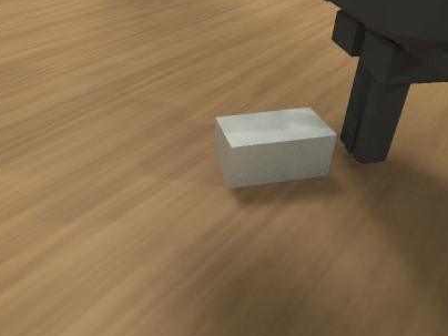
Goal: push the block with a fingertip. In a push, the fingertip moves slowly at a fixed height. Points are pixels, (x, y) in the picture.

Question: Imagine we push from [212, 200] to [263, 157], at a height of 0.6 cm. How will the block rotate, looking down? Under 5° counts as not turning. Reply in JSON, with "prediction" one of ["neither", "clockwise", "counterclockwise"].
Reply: {"prediction": "clockwise"}
